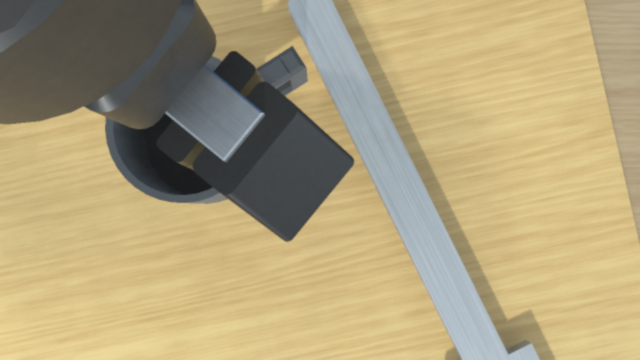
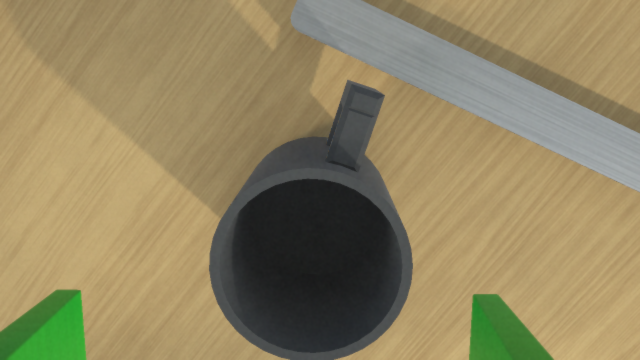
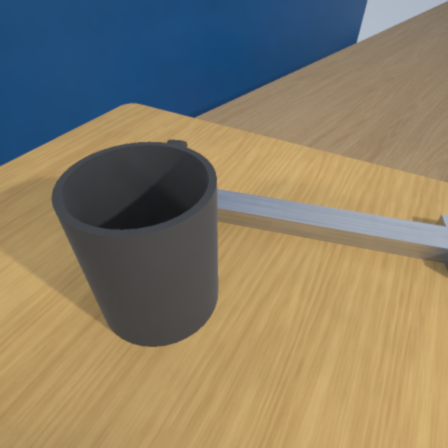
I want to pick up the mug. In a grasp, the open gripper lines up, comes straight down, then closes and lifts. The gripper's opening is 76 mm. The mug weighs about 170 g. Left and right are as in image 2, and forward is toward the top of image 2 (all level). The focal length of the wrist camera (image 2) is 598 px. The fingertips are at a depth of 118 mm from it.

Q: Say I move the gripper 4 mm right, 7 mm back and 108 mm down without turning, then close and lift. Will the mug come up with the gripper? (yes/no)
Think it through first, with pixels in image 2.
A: Open fingertips: [211, 228] and [413, 230]
Their height above the table: 54 mm
Way in: clear.
The fingers overlap it by 27 mm from their tips.
Width at the pads: 67 mm
Once gripped, the pads press on it head-on.
Weight: about 170 g
Center of mass: [318, 215], 0 mm horizontally from the middle of where it's gripped
The pads can hold that.
Answer: yes

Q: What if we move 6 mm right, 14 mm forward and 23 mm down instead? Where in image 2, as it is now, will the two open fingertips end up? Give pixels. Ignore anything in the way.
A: [146, 246] and [476, 249]

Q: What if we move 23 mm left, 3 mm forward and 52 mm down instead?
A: [78, 251] and [346, 254]
